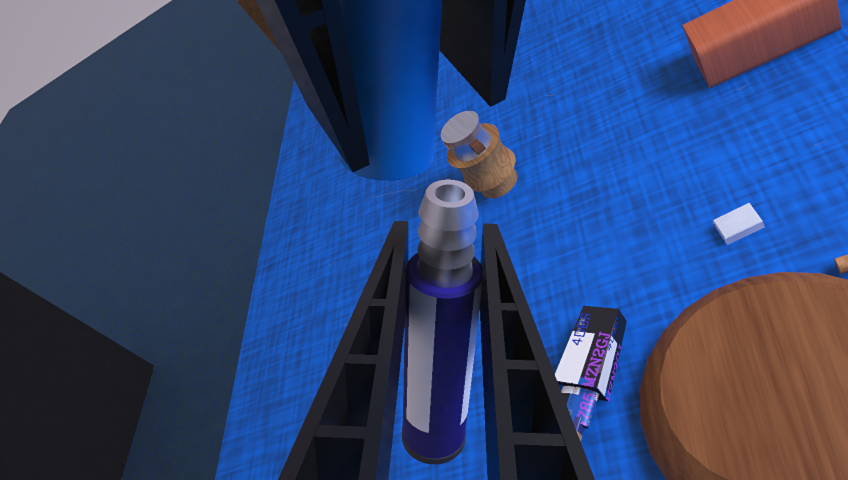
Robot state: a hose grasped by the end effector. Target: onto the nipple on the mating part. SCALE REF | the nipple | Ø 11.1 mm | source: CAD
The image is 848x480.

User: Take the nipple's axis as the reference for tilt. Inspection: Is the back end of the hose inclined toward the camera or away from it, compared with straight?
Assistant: The back end is inclined 3.6° away from the camera.
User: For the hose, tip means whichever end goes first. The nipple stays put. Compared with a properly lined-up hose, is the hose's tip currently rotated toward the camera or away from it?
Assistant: The tip is rotated 3.6° toward the camera.
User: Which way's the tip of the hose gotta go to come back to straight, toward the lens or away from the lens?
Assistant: Away
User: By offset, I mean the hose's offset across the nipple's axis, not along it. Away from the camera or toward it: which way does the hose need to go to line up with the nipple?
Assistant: away
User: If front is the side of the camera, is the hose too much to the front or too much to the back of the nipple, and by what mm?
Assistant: Too much to the front, 5.0 mm.
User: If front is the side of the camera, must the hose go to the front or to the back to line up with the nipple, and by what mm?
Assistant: To the back, 5.0 mm.
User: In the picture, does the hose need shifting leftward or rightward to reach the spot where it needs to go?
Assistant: It needs shifting rightward.
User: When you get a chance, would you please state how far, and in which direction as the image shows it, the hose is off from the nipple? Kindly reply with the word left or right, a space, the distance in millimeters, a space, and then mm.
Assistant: left 11.2 mm
